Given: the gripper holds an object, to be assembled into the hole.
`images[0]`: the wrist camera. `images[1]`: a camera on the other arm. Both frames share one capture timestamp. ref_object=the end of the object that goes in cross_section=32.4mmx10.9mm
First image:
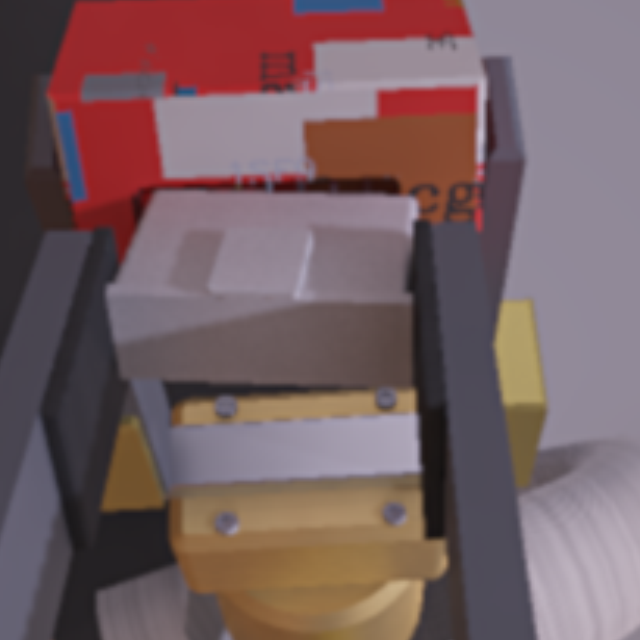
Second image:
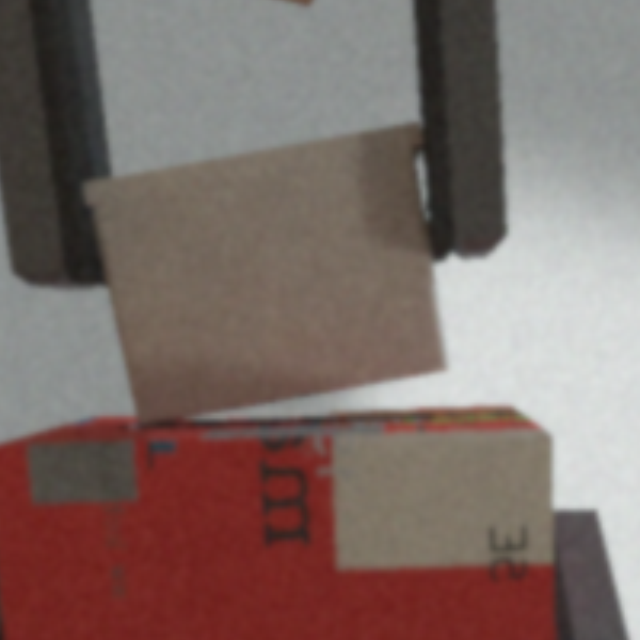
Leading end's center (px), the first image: (286, 230)
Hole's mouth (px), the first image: (269, 222)
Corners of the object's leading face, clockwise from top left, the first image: (152, 188), (417, 195), (417, 272), (163, 264)
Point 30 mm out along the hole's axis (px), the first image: (267, 366)
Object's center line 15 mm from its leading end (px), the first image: (268, 298)
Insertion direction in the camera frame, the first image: [-0.07, -0.62, 0.78]
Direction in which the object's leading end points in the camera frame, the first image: [0.07, -0.62, 0.78]
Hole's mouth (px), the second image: (277, 421)
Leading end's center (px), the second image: (297, 396)
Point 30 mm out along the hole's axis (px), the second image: (260, 115)
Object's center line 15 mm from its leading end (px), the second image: (269, 249)
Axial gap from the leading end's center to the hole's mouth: 2 mm
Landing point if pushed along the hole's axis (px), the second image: (298, 420)
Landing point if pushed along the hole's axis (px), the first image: (286, 220)

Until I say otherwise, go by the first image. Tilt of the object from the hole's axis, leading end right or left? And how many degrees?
8 degrees right

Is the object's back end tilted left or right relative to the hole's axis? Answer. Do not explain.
Left

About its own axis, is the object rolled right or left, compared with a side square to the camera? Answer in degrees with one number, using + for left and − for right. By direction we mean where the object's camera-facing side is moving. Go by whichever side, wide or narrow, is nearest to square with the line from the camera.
16
